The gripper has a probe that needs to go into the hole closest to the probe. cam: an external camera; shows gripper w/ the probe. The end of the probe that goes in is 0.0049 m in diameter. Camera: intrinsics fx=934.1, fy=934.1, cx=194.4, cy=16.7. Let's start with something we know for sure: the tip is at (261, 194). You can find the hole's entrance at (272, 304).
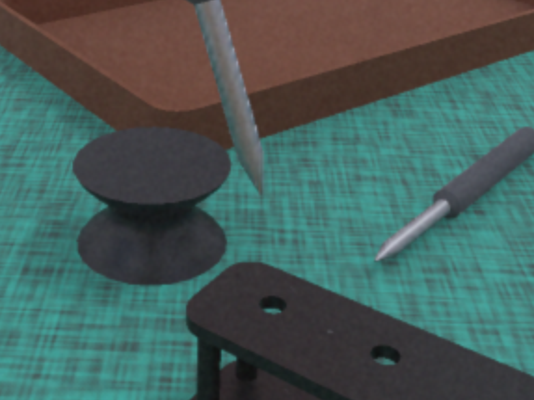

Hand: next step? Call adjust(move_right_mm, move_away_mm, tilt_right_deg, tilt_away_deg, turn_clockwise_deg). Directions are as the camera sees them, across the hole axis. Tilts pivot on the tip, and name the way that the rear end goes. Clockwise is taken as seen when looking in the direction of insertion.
adjust(3.3, 7.8, 18, -13, 0)
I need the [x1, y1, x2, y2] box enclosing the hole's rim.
[259, 295, 286, 313]
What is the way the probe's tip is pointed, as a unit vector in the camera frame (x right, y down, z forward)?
[0.27, 0.96, 0.09]
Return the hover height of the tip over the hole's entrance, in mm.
30.1 mm
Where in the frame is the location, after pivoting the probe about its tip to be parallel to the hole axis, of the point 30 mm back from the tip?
(268, 45)
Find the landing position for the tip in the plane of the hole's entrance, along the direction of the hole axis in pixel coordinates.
(255, 327)
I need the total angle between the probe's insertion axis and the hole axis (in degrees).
22.1 deg
